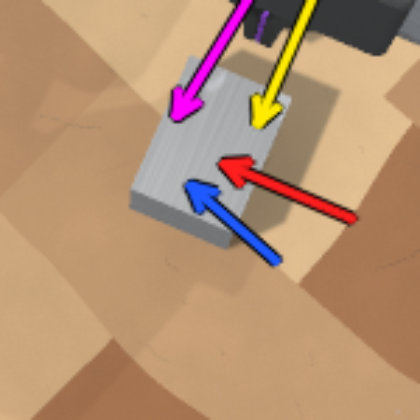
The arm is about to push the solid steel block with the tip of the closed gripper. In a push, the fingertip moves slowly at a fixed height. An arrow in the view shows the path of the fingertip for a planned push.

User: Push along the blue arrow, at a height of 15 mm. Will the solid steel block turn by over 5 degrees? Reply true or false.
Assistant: true
